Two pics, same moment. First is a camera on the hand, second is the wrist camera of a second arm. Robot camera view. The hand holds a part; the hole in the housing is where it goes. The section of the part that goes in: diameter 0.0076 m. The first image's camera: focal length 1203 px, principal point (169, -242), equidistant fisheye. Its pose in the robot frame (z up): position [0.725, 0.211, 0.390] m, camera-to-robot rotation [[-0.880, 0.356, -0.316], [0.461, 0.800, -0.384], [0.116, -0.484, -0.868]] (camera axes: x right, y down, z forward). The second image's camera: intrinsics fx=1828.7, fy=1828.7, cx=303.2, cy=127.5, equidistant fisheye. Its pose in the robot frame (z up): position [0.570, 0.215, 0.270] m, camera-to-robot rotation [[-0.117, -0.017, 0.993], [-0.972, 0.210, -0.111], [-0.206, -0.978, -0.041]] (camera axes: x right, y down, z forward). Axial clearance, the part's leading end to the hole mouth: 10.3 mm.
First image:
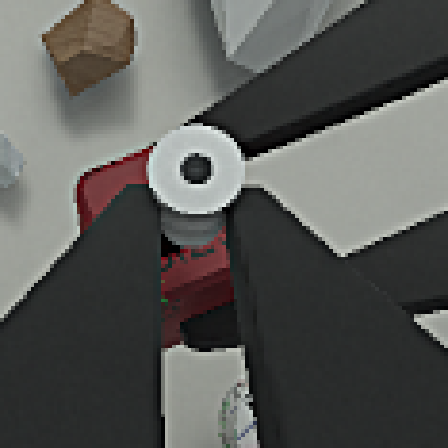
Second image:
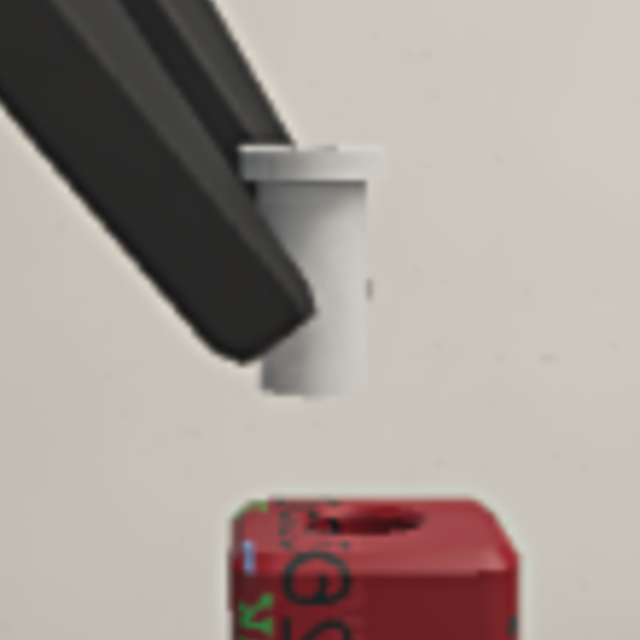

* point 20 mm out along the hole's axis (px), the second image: (362, 250)
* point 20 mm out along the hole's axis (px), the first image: (161, 171)
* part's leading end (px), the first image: (191, 217)
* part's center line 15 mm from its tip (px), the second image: (313, 179)
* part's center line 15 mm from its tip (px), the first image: (195, 175)
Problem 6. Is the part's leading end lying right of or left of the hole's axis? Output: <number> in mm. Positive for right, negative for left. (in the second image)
-3.5
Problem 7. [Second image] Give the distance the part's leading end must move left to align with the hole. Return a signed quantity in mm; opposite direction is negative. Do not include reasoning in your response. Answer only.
-3.5
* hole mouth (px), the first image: (159, 224)
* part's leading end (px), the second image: (313, 388)
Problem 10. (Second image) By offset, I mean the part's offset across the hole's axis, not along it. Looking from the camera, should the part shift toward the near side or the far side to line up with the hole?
Far side
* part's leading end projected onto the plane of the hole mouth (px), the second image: (313, 527)
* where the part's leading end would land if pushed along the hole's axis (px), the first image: (188, 242)
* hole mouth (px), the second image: (361, 519)
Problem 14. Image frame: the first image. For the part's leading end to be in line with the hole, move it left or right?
left
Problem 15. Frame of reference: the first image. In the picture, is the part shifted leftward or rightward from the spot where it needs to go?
It's shifted rightward.
